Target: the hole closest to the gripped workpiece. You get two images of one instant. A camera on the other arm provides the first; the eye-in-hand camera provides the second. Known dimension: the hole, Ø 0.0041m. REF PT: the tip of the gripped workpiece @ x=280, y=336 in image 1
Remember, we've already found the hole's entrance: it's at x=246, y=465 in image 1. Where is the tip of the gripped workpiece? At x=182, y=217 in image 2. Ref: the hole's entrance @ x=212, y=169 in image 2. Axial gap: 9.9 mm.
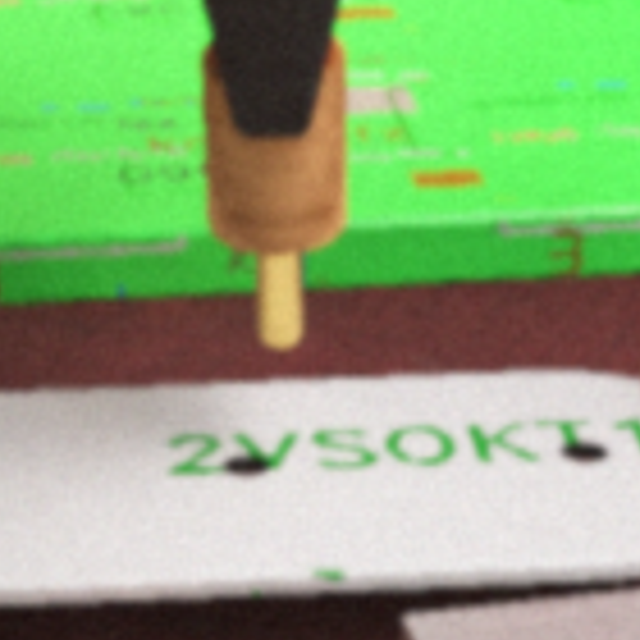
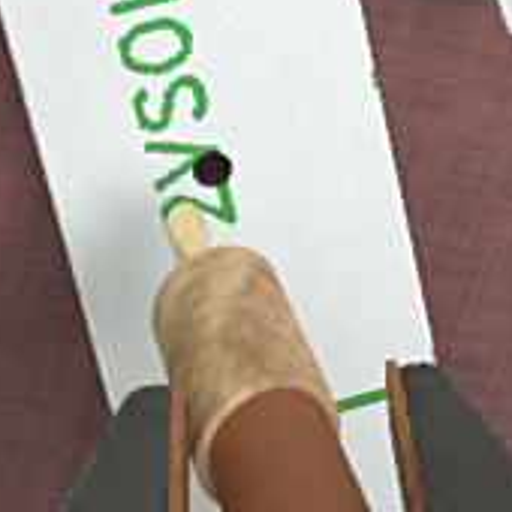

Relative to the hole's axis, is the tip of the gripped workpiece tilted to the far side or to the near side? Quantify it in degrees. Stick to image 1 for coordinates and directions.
10 deg to the far side

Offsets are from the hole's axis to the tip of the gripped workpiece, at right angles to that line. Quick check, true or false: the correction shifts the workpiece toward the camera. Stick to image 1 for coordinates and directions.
True

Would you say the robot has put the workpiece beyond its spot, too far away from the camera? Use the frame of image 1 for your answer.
Yes
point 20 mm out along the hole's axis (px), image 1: x=244, y=233
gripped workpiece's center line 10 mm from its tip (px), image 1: x=277, y=230
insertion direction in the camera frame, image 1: [0.02, 0.89, 0.45]
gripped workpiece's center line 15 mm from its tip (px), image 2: x=229, y=339
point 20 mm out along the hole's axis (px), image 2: x=234, y=320
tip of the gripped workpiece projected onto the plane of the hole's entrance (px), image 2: x=176, y=150
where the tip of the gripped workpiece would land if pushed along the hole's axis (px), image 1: x=280, y=447
